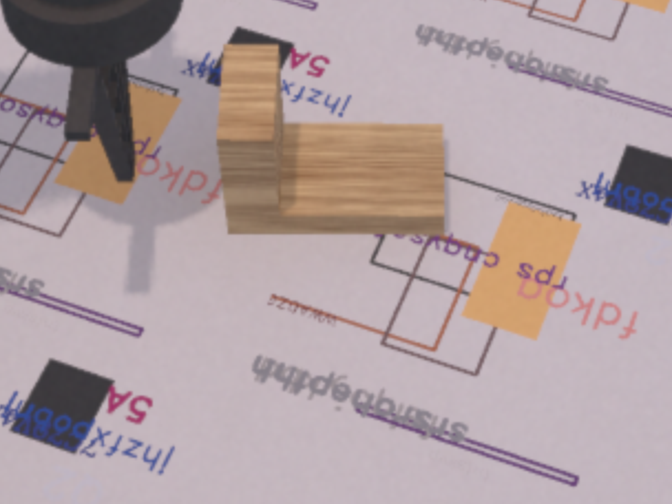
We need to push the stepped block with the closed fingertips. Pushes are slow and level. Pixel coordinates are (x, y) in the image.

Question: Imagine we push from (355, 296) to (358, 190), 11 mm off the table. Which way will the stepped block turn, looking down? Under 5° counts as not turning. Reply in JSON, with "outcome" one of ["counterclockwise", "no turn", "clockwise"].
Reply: {"outcome": "counterclockwise"}
